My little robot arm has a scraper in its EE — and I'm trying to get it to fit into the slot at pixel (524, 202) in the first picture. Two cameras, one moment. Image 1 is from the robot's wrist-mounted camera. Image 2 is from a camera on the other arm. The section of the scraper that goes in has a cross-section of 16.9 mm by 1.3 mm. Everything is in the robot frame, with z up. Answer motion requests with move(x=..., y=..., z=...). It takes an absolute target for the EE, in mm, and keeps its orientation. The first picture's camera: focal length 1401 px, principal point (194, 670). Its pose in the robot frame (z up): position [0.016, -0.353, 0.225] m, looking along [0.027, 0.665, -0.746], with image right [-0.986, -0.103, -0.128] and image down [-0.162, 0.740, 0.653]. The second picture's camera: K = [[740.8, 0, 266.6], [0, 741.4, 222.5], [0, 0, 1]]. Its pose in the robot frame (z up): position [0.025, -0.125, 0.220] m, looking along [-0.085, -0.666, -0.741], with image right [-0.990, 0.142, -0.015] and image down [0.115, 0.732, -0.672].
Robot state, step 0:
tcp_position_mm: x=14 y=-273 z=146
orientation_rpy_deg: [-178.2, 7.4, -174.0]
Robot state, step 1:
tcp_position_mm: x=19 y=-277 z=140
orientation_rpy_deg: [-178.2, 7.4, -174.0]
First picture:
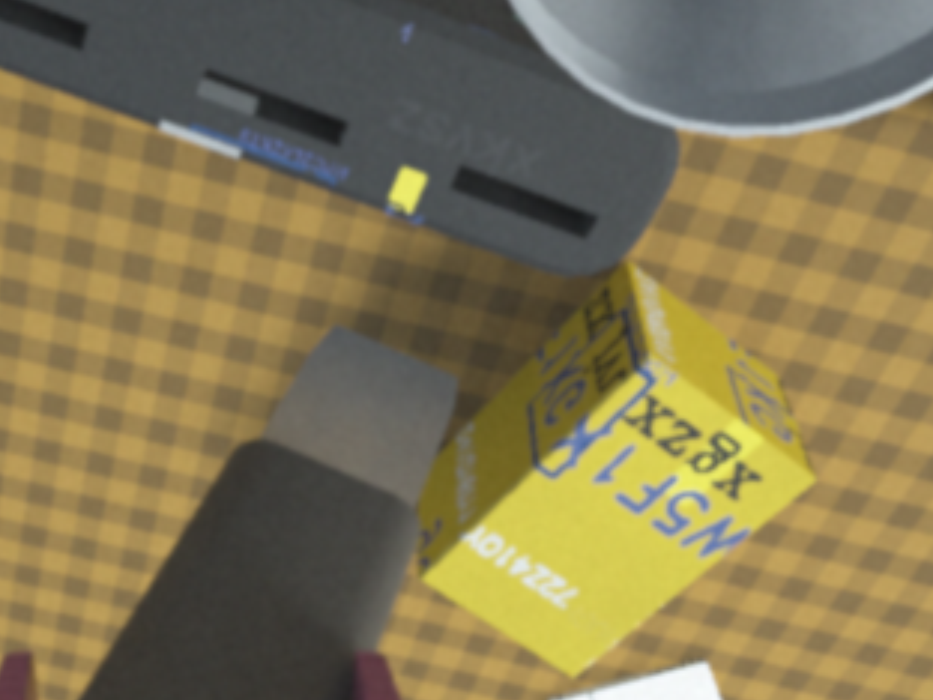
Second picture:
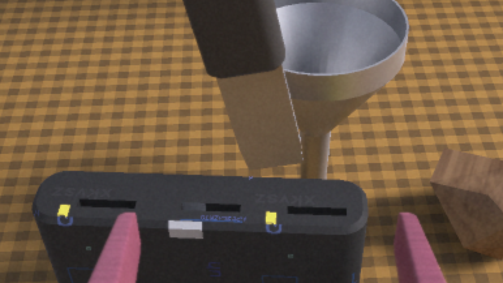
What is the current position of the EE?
x=19 y=-277 z=140
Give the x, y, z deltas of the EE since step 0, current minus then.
x=5 y=-4 z=-6
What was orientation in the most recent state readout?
[-178.2, 7.4, -174.0]
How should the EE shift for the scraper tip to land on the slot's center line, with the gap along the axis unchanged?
move(x=5, y=-285, z=140)
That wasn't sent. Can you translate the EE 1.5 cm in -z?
move(x=19, y=-277, z=125)
